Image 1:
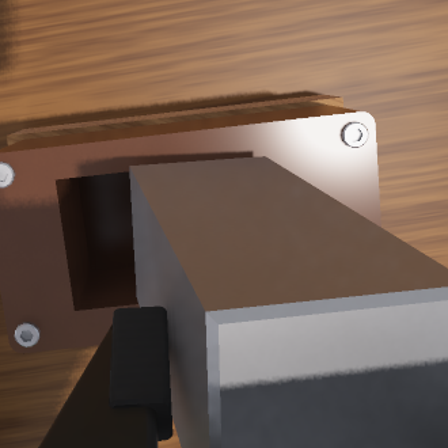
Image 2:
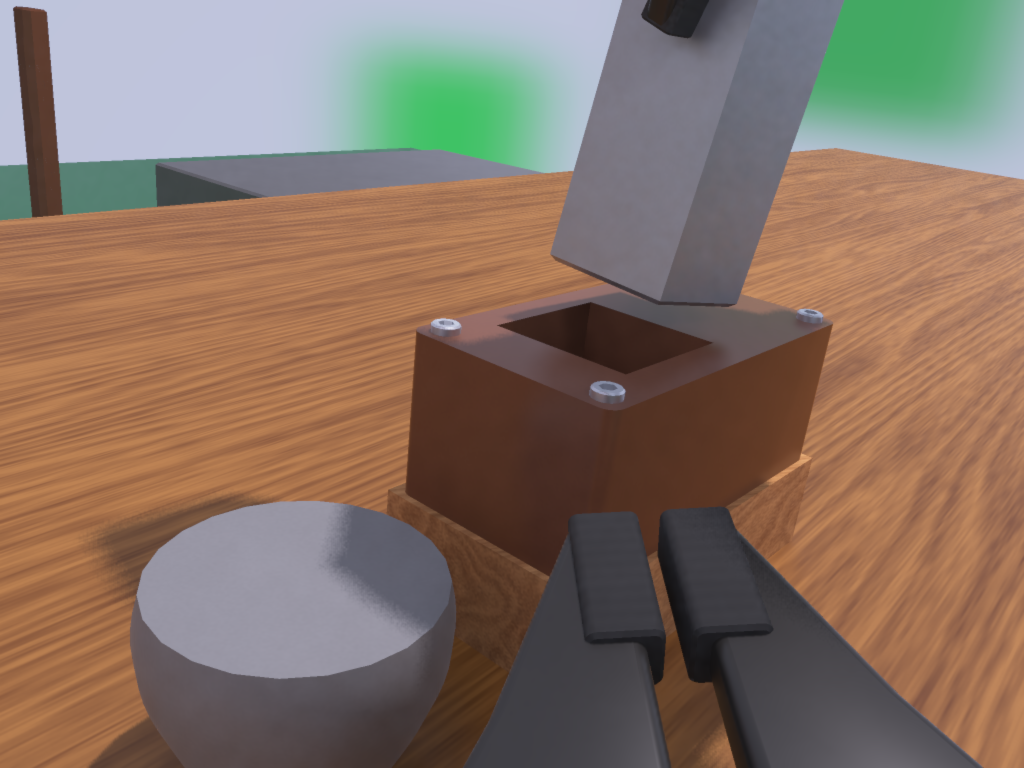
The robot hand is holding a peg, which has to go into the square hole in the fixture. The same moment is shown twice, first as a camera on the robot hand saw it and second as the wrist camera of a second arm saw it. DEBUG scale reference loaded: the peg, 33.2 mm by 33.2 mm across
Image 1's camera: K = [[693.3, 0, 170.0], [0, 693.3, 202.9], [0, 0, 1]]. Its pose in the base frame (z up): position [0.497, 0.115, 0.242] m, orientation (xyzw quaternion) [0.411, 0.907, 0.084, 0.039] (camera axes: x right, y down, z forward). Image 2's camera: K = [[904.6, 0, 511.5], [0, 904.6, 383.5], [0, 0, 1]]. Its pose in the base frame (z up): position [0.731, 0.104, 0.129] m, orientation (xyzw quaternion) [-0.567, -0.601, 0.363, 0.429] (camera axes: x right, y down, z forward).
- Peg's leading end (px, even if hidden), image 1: (199, 226)
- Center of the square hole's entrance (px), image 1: (132, 239)
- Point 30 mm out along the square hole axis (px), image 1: (124, 271)
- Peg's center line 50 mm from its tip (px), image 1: (254, 302)
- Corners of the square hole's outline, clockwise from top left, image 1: (55, 179), (192, 164), (207, 296), (74, 311)
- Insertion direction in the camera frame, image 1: [0.00, -0.18, 0.98]
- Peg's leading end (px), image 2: (642, 284)
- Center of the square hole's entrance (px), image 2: (606, 334)
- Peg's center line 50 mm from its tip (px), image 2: (710, 71)
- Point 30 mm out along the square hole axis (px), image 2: (626, 202)
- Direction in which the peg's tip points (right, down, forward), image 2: [-0.26, 0.92, 0.30]
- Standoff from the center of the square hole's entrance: 9 mm
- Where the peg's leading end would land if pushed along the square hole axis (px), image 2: (637, 317)
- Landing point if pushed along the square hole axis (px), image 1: (198, 219)
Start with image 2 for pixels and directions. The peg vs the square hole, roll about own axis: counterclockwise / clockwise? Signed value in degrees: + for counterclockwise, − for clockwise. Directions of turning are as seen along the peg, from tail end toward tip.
-4
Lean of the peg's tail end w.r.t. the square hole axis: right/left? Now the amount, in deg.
Right, 8°
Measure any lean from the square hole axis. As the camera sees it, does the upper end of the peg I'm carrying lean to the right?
Yes
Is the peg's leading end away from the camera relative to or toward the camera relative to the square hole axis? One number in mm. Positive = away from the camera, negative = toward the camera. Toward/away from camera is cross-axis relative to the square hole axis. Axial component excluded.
+17
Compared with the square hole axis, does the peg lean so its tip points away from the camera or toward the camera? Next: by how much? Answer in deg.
Toward, 5°
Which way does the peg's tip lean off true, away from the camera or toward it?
Toward
